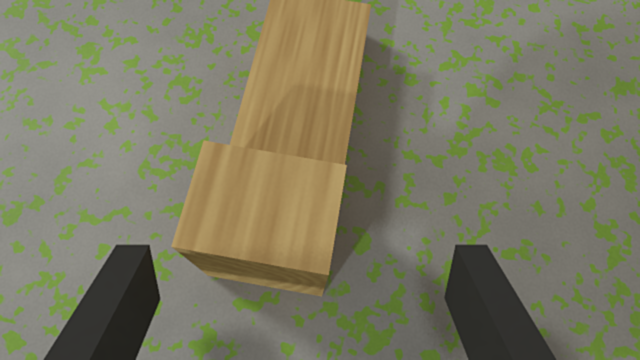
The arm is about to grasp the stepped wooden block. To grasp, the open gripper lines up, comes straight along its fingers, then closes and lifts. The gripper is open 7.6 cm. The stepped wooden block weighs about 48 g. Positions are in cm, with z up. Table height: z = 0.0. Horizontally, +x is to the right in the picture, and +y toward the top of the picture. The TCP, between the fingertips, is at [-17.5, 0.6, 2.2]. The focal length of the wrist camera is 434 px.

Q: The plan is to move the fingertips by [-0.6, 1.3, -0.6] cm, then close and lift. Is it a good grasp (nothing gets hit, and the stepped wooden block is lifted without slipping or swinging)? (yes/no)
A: yes

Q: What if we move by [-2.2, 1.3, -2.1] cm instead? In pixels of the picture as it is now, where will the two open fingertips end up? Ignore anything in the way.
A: [112, 237] and [353, 237]

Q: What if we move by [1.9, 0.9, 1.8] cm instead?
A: [223, 214] and [546, 215]
